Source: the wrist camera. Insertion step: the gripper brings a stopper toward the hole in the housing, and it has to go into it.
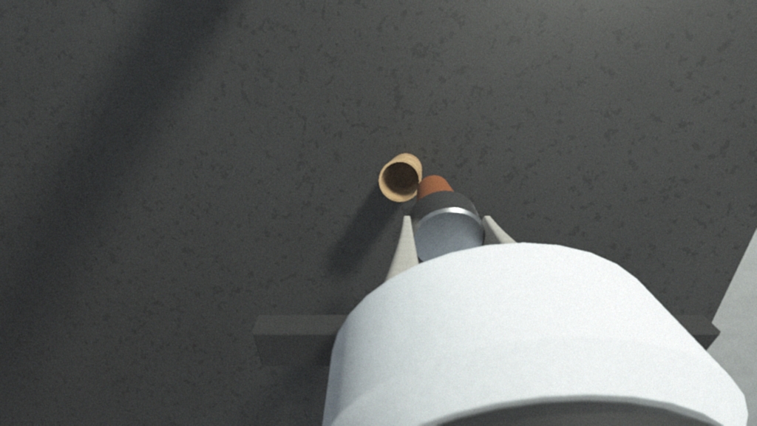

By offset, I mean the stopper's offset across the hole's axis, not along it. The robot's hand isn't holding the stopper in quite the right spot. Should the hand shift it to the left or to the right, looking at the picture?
It should shift it to the left.

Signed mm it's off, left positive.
-17.0 mm

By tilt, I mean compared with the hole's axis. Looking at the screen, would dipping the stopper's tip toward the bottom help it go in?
Yes

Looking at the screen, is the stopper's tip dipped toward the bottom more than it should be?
No

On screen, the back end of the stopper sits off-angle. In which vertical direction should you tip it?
Up

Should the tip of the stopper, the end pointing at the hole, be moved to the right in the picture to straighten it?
Yes
